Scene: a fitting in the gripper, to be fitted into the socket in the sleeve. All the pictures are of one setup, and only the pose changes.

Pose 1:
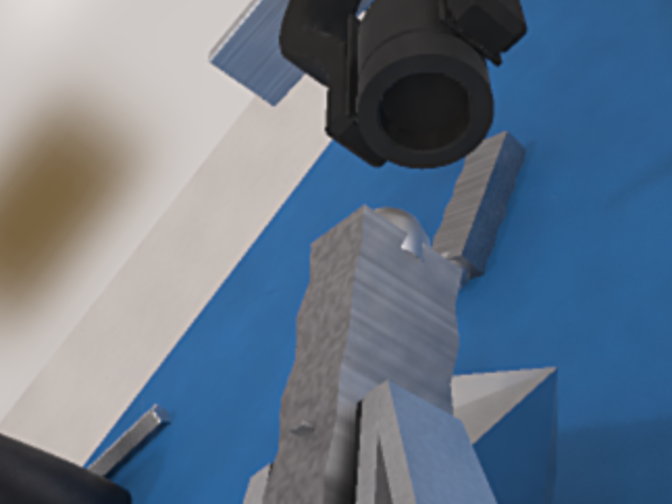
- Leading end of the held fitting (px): (390, 228)

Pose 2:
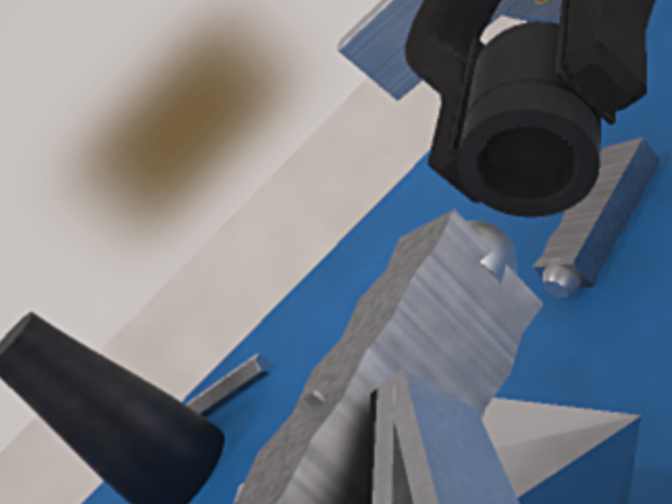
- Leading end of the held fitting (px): (484, 244)

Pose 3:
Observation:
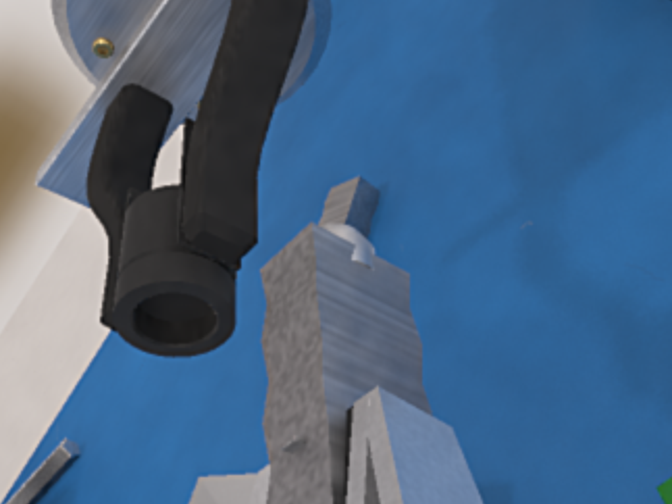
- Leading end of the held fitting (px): (333, 244)
